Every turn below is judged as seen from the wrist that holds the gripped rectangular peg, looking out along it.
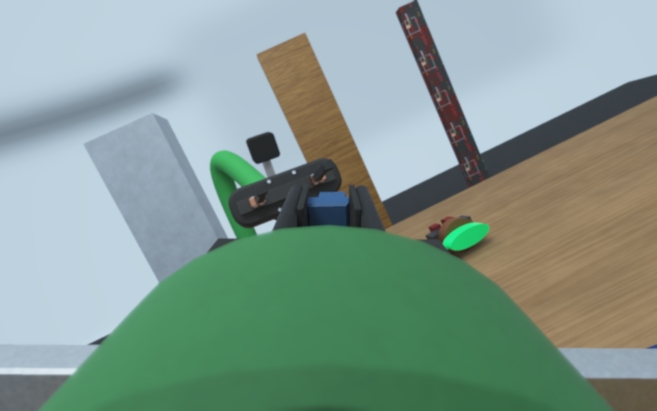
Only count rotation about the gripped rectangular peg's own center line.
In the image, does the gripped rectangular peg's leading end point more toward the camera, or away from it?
away
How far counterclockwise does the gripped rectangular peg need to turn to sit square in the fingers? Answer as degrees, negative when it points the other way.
-3
